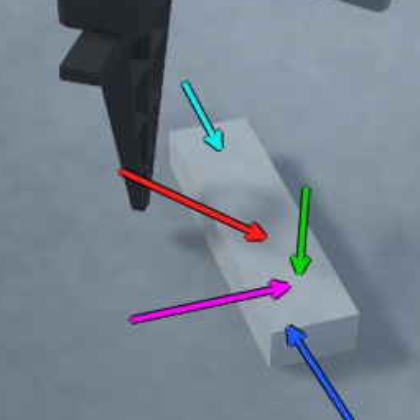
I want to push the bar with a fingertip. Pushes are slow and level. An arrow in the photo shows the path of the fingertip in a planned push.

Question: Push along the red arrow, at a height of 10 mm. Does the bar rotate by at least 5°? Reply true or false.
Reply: true
